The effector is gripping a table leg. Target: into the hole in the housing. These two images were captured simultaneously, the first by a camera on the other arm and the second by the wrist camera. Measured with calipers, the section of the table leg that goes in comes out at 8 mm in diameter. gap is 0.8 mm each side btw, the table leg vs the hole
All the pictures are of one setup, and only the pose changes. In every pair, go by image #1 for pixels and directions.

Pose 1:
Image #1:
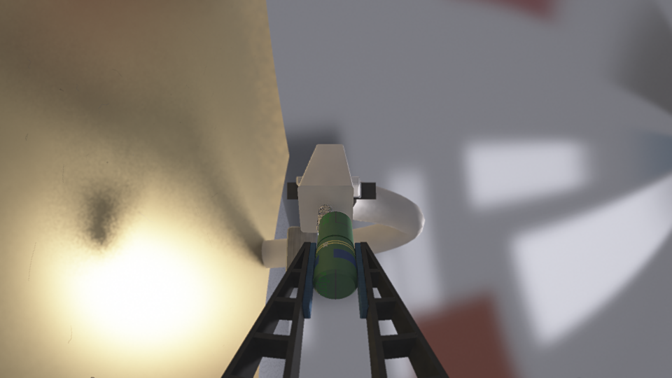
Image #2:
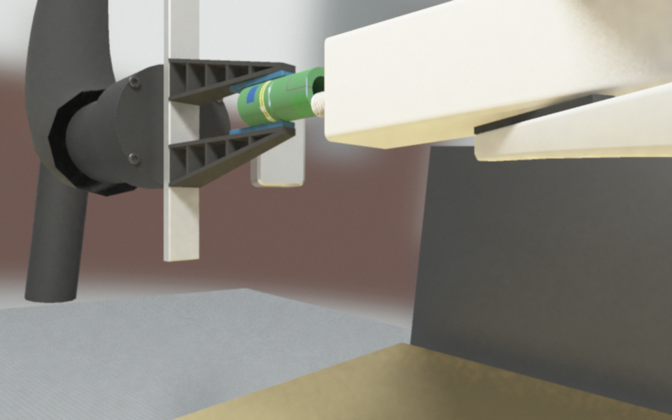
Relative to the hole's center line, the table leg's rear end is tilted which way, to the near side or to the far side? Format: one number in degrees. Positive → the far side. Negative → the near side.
0.0
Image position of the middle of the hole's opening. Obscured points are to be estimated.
[335, 225]

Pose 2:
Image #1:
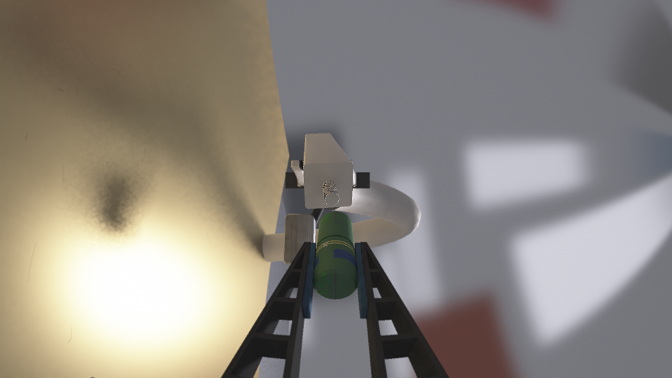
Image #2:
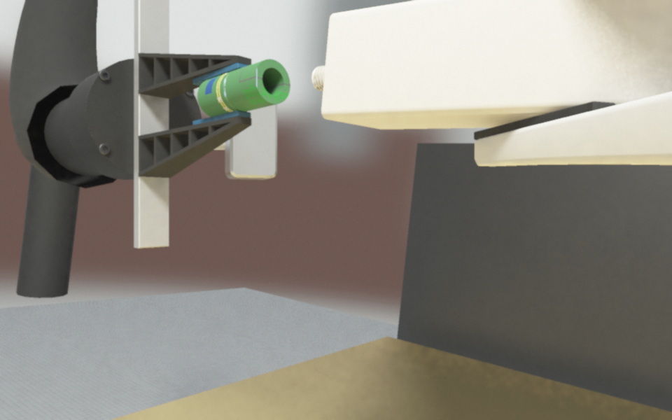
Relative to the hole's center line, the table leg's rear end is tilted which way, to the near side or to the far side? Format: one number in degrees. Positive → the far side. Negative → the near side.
0.0
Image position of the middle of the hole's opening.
[335, 225]
